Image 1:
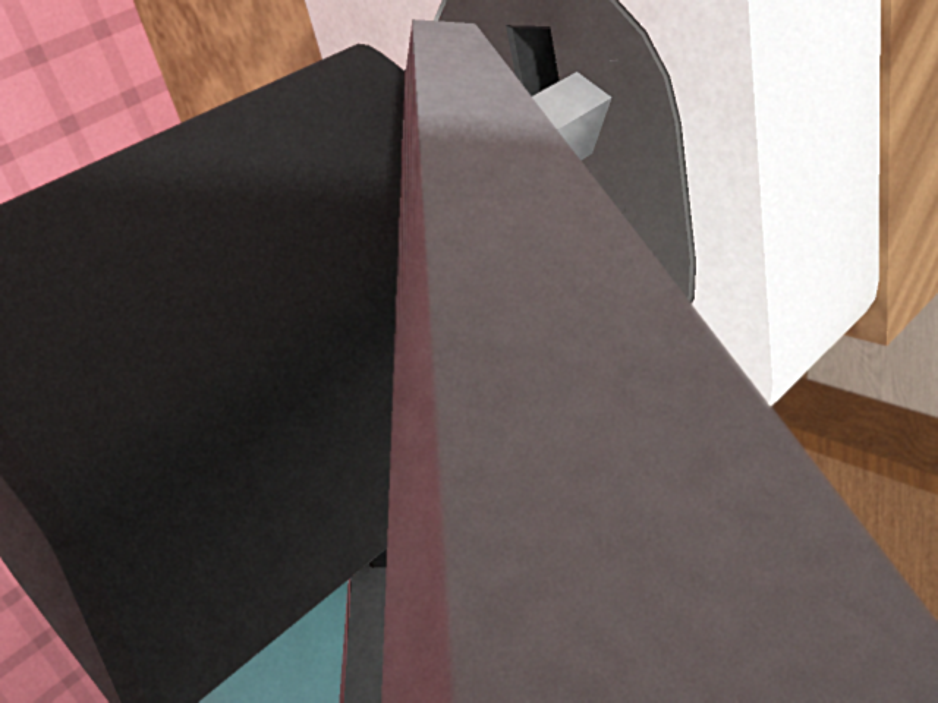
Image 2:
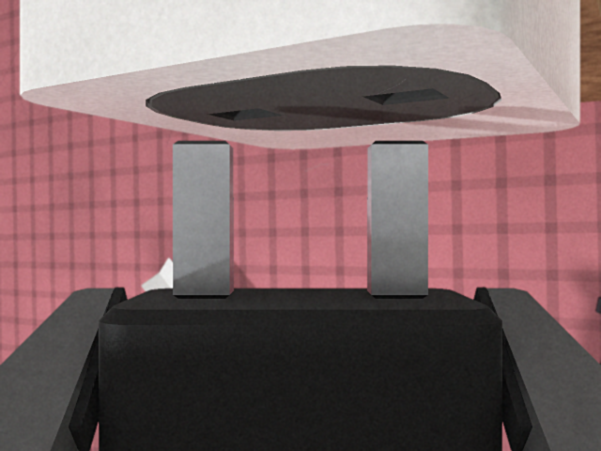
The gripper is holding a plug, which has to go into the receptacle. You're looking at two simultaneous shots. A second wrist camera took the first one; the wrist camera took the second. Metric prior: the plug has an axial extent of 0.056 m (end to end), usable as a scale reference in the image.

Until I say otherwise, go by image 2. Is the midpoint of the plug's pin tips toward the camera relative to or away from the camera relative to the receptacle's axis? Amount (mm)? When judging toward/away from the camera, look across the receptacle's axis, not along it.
toward, 4.2 mm
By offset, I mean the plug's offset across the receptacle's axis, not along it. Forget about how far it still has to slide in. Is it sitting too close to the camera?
Yes
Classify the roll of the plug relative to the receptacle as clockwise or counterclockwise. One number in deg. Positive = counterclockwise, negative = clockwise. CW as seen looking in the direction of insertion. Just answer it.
-30
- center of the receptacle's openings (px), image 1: (554, 172)
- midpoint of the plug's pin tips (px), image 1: (559, 200)
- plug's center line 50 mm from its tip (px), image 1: (96, 500)
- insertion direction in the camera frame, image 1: [0.70, -0.50, 0.51]
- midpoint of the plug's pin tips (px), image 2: (300, 142)
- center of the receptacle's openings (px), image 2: (319, 106)
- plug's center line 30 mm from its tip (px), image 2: (300, 405)
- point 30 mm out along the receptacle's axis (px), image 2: (319, 354)
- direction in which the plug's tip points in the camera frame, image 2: [0.00, -1.00, 0.00]
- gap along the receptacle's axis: 4.8 mm
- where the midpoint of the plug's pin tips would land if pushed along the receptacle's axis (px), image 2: (300, 99)
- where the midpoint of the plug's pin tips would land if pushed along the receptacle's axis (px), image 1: (590, 179)
